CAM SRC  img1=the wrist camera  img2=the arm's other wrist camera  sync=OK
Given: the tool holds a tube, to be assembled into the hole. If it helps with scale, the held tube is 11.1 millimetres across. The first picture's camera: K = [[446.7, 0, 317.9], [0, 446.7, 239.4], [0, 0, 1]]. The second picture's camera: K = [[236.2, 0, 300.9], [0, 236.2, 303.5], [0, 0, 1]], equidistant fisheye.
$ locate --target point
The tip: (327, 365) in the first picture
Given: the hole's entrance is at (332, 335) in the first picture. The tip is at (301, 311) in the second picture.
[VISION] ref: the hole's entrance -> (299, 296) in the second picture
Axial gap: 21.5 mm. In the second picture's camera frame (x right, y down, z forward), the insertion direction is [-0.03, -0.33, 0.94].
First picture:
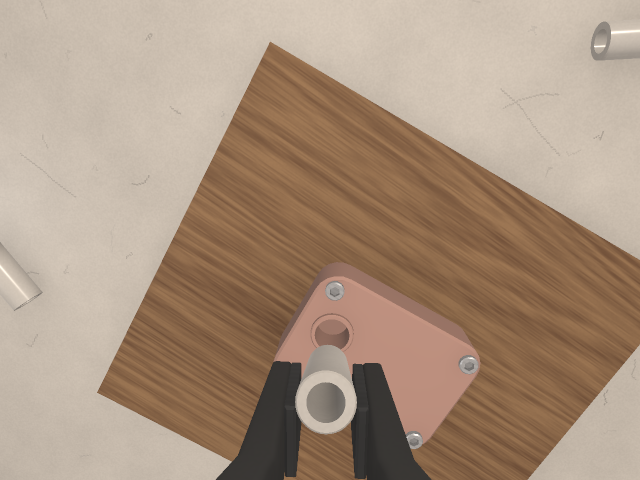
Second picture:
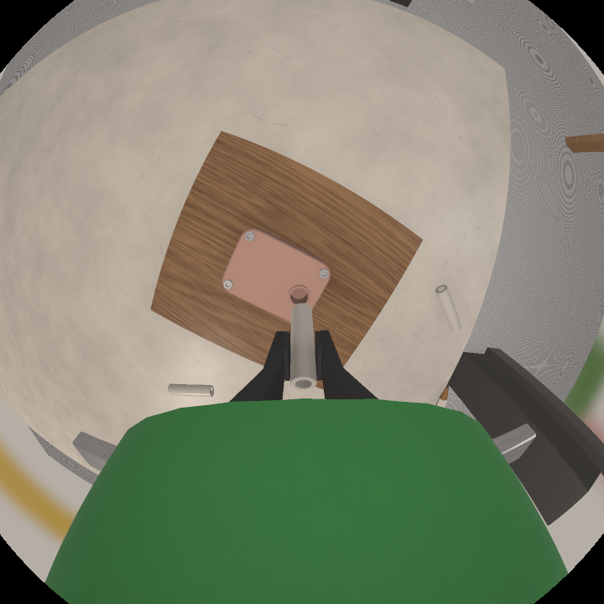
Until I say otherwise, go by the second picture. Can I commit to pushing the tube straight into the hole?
No. Tilt the tube's back end 2 degrees right and 21 degrees towards the camera, pivoting on its tip. Move the tube 0.6 mm left and 1.4 mm towards the camera. Then guide it straight in.
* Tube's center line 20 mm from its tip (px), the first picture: (327, 377)
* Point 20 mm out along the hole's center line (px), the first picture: (330, 366)
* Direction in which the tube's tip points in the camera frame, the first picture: [0.03, 0.13, 0.99]
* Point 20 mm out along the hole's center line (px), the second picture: (300, 307)
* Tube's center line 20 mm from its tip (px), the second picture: (302, 338)
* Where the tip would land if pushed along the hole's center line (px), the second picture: (300, 298)
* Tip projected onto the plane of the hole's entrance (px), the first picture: (329, 331)
